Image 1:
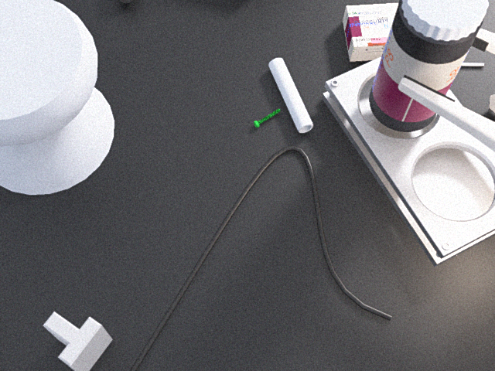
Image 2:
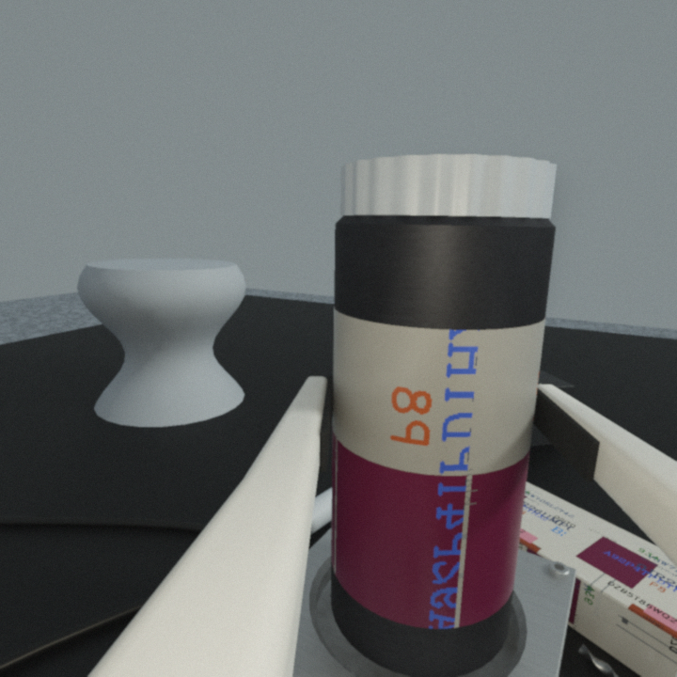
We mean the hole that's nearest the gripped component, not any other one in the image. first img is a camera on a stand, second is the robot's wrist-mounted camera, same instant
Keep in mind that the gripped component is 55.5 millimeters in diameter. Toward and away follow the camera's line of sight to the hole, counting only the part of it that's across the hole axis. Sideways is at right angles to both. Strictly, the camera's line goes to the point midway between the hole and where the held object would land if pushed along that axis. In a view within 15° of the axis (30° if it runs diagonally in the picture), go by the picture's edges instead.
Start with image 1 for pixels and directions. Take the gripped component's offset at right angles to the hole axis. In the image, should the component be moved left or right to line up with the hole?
Left
